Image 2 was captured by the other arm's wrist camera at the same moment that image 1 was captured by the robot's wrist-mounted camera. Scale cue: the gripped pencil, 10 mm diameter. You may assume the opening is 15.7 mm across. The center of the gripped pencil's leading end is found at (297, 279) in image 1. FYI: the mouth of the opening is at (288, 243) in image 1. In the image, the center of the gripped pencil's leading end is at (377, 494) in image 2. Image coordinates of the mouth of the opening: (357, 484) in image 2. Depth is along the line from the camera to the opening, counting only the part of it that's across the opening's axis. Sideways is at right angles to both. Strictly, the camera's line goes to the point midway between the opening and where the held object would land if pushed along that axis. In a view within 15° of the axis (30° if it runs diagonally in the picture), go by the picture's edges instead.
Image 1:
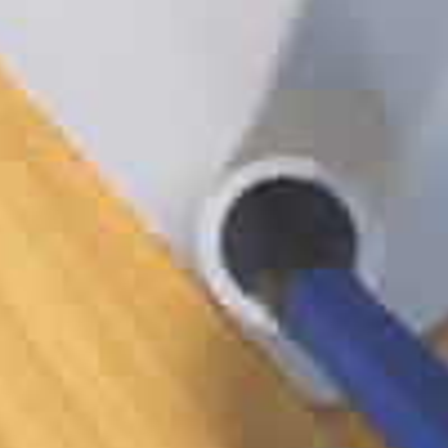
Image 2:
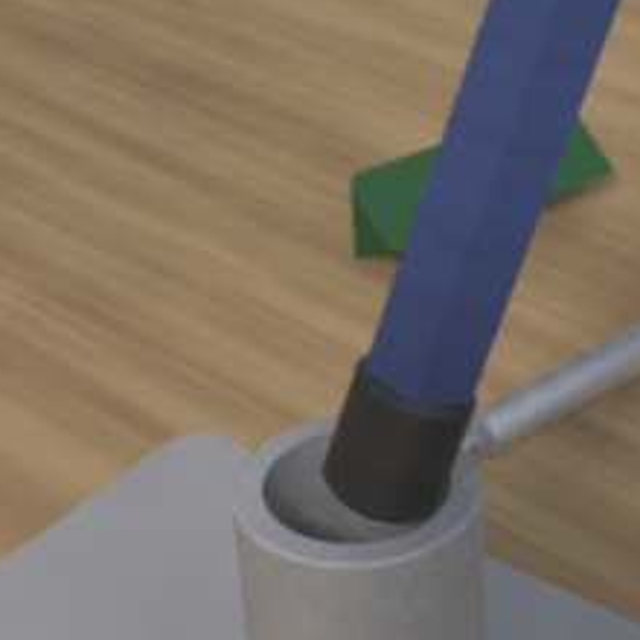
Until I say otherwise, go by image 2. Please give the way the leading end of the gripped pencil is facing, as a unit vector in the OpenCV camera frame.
[-0.31, 0.83, 0.46]

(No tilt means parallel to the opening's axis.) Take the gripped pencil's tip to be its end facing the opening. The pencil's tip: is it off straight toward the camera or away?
Toward, by 5°.

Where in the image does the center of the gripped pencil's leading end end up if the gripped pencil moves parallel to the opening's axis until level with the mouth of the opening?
(378, 509)

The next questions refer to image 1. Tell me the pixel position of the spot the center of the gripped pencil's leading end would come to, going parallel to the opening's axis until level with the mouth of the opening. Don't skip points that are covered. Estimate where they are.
(298, 275)

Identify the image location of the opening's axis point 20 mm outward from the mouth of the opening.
(265, 298)

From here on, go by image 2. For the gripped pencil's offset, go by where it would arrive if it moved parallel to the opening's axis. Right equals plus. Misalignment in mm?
1.6 mm

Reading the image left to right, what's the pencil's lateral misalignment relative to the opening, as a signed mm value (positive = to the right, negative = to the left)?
+1.6 mm

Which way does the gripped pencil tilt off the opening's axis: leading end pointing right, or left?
Left

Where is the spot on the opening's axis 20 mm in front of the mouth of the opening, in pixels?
(343, 277)

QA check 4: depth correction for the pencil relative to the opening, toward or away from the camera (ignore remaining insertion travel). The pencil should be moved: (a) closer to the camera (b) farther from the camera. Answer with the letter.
b

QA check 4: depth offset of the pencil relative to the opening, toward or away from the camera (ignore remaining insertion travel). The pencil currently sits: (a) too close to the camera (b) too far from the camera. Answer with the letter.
a

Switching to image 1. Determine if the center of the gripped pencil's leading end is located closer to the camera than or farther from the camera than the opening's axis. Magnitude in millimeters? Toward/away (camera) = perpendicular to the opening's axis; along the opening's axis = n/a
Farther, 3.1 mm

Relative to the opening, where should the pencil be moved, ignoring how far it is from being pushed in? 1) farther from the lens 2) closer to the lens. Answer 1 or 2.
2

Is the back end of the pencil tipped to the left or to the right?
right
